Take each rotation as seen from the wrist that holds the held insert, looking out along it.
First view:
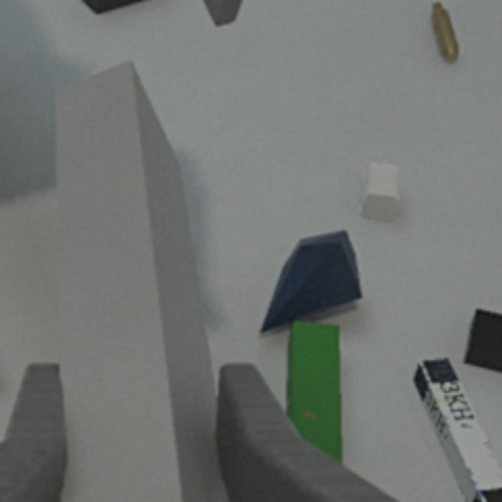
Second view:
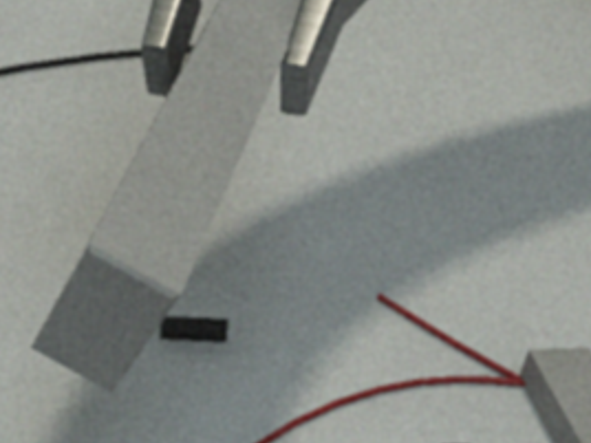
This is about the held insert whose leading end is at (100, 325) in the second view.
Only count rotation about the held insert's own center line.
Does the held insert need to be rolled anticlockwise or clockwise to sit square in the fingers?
clockwise
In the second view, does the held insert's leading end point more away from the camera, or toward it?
toward
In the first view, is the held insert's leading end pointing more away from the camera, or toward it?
away
